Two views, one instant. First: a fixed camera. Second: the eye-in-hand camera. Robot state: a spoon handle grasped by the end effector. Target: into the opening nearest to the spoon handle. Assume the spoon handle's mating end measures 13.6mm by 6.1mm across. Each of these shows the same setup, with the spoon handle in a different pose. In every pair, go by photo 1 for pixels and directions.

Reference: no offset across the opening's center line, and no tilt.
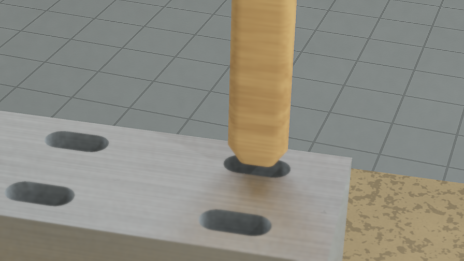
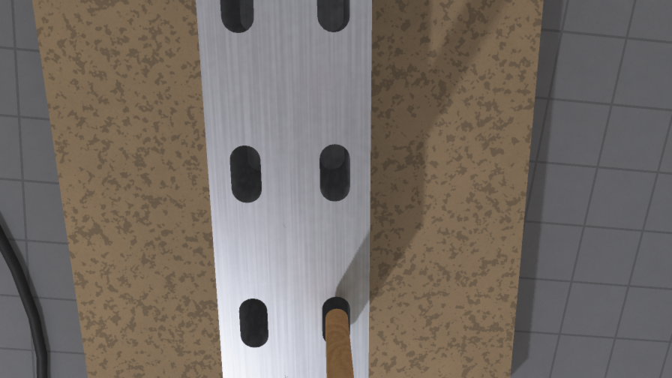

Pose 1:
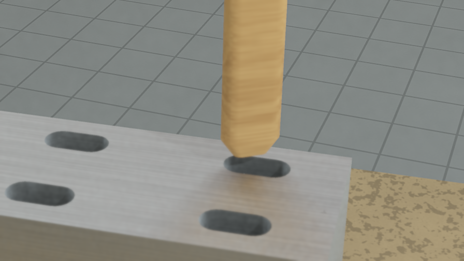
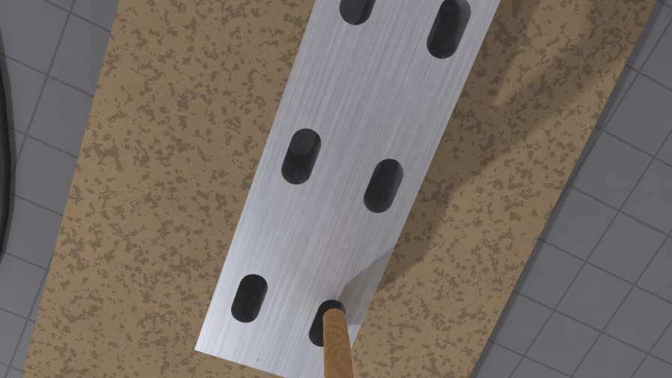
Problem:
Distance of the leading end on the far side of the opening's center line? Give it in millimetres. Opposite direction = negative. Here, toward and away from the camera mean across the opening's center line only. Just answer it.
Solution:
2.2
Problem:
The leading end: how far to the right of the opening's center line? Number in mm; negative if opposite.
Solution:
-1.8
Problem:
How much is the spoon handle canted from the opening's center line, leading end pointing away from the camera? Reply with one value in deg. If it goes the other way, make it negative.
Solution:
0
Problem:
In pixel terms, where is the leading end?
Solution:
(249, 152)
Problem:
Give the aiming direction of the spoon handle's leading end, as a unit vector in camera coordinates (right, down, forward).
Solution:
[-0.03, 0.87, 0.49]

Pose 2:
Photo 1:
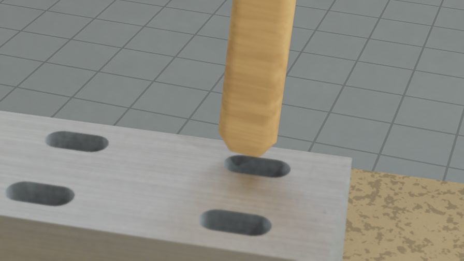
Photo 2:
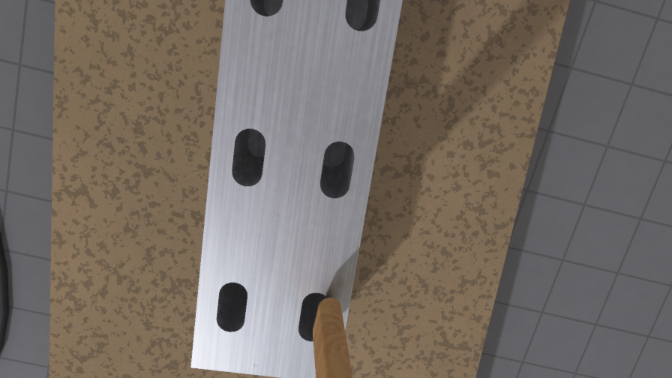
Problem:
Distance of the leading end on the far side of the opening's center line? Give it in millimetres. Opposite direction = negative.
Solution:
3.3
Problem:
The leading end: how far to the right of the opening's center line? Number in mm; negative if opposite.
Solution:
-2.7
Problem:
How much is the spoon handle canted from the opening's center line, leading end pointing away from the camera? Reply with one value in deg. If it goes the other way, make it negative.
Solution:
-3
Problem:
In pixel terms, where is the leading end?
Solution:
(245, 150)
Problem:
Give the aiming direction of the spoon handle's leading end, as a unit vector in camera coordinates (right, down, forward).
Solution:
[-0.10, 0.89, 0.45]
